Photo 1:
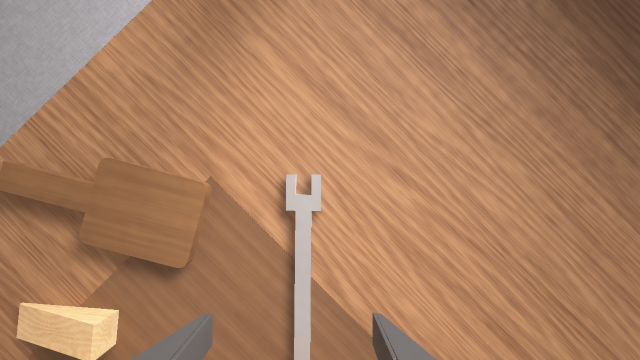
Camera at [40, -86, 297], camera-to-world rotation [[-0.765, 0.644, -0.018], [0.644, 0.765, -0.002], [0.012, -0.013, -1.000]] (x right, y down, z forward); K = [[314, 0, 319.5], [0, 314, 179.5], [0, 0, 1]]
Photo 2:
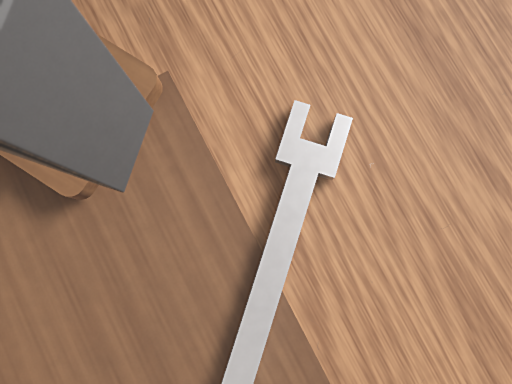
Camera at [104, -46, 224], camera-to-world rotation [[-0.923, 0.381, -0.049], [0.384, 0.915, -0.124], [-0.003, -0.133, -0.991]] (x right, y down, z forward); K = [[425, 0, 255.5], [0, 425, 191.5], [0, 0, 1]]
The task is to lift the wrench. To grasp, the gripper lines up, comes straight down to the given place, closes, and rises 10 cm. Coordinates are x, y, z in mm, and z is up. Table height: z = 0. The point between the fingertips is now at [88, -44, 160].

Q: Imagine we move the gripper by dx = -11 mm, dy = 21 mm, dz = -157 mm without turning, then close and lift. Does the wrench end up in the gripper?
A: Yes.
